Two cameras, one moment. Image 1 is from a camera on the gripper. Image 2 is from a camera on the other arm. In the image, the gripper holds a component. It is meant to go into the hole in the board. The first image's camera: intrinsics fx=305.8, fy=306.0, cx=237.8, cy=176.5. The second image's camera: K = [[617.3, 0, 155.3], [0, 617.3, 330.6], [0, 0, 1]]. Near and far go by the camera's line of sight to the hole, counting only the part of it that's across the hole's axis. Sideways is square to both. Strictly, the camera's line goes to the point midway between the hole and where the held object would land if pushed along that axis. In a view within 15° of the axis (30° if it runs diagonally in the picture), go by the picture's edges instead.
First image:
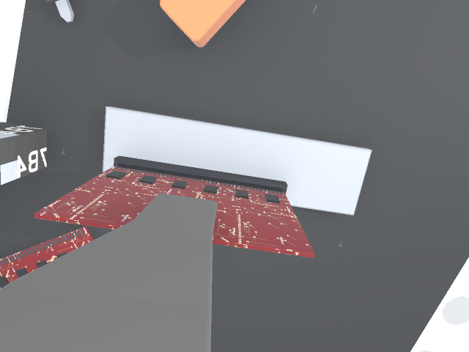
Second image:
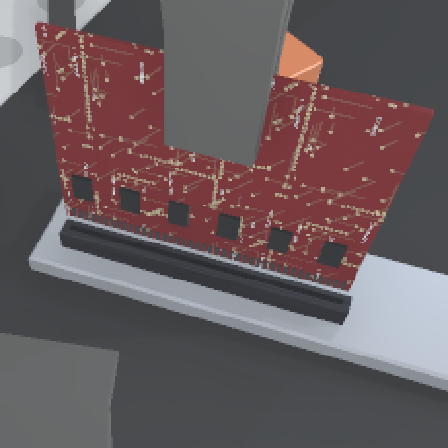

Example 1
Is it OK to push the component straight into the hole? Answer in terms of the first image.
Yes. It's lined up and straight, so push it straight in.
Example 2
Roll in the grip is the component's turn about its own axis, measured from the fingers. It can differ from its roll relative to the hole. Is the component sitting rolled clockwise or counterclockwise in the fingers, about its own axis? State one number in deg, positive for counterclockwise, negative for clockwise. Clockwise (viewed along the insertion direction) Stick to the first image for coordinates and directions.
0
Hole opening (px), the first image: (201,177)
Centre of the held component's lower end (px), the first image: (199,181)
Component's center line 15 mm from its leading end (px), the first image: (196,190)
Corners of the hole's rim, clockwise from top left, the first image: (121,163), (279,188), (279,191), (120,167)
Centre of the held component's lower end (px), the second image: (202,250)
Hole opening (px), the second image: (201,263)
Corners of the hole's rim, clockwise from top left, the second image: (75,225), (338,298), (336,303), (73,230)
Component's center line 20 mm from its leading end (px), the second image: (208,202)
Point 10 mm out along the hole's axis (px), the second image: (203,241)
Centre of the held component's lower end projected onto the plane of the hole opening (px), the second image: (201,263)
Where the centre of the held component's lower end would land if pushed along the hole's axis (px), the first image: (201,177)
